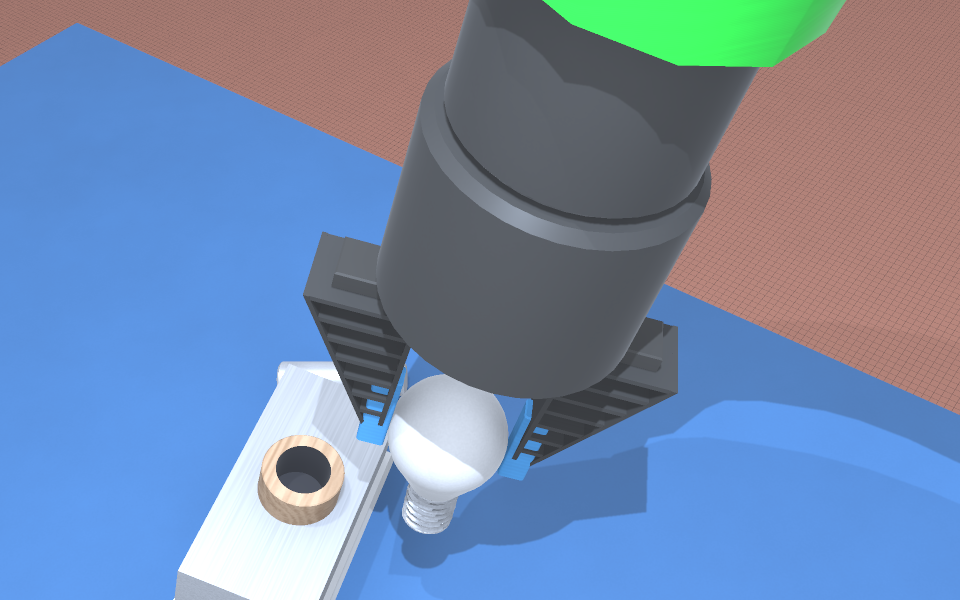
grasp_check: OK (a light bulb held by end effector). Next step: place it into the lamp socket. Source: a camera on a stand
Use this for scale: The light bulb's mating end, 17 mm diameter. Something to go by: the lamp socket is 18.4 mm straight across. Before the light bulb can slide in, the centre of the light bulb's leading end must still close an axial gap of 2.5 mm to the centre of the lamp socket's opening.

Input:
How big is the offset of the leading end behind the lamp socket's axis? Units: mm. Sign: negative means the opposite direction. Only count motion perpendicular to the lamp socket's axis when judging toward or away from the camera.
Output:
-3.5

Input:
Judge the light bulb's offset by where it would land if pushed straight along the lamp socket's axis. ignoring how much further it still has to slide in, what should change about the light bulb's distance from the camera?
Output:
make it farther

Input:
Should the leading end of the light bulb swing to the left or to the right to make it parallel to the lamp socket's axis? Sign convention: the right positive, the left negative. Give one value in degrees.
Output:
-5

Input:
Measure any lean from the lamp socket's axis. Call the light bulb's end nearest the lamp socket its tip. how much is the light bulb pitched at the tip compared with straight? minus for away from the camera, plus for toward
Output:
+10°

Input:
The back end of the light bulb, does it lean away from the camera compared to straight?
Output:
Yes
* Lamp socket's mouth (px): (303, 469)
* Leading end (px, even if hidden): (426, 515)
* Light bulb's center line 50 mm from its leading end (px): (454, 408)
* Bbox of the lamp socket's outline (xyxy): [275, 445, 331, 493]
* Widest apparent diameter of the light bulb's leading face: 46 px
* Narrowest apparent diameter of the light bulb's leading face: 35 px
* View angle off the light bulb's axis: 41 deg
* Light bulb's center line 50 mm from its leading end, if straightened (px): (461, 433)
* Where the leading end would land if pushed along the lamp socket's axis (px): (424, 519)
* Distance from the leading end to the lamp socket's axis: 43.8 mm
